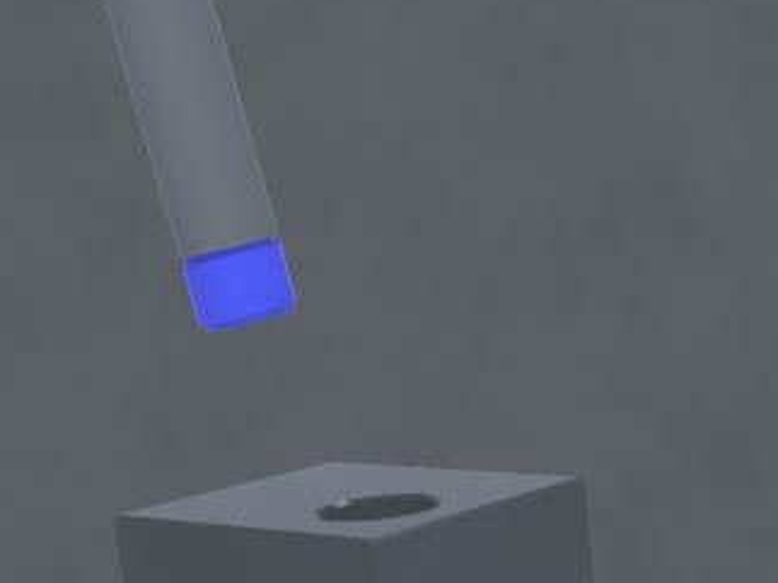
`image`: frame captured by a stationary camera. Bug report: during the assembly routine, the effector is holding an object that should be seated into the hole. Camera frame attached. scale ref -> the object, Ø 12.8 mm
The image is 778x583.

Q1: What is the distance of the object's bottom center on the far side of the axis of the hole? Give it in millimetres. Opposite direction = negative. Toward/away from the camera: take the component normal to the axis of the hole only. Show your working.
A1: Bottom at (250, 320), hole at (378, 507)
Gap along the axis ≈ 26.6 mm
Pushed straight in, it lands at (276, 521)
Its miss has a component of 2.0 px toward the camera
Scale that way ≈ 1.37 px/mm
Offset = 2.0 / 1.37 = 1.5 mm
Final answer: -1.5

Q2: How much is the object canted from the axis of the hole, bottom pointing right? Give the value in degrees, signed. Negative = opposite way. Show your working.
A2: Bottom at (250, 320)
30 mm back along its center line: (183, 87)
If it were straight, that would be at (219, 81)
The difference has a component of 36.7 px left
At about 8.16 px/mm, that's 36.7 / 8.16 = 4.5 mm
Its top leans asin(4.5 / 30) = 9° that way, so its bottom points right
Final answer: +9

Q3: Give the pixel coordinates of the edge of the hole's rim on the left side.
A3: (315, 514)

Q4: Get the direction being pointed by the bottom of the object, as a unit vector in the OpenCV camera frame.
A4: [0.23, 0.95, 0.22]

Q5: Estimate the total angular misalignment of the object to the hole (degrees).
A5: 9 degrees
